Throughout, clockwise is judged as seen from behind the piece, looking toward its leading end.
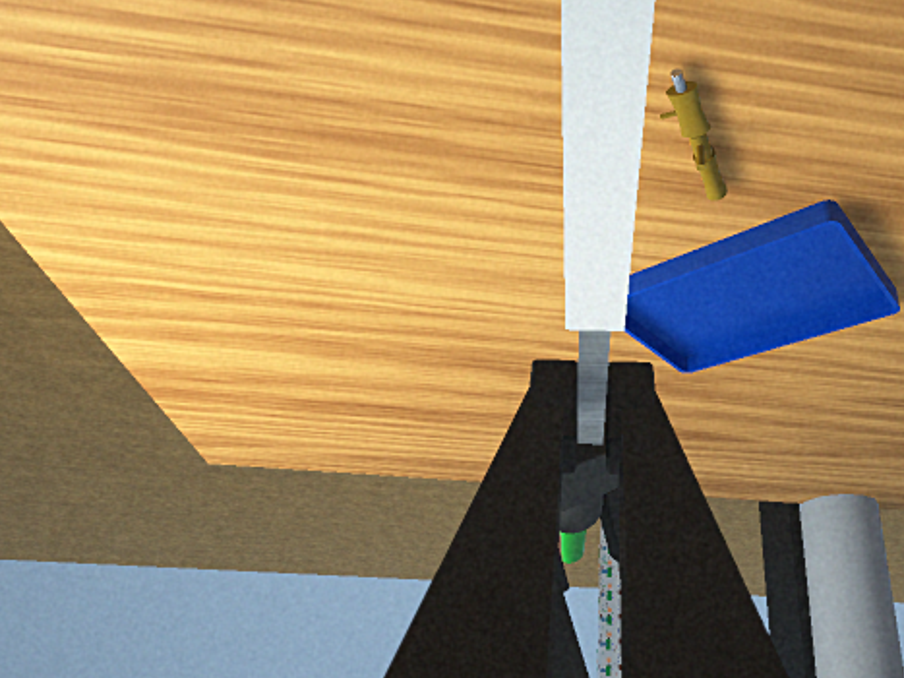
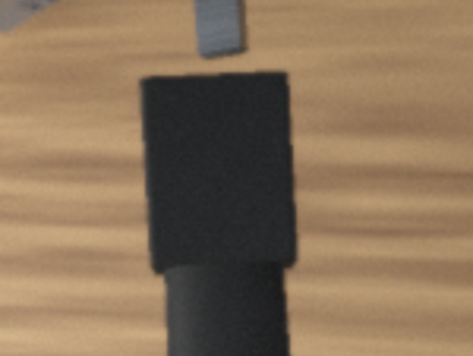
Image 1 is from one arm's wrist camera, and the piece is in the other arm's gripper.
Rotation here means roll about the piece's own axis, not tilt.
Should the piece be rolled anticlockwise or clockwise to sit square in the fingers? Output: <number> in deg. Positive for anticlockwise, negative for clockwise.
0

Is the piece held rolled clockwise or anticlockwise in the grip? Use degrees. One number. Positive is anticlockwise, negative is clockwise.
0
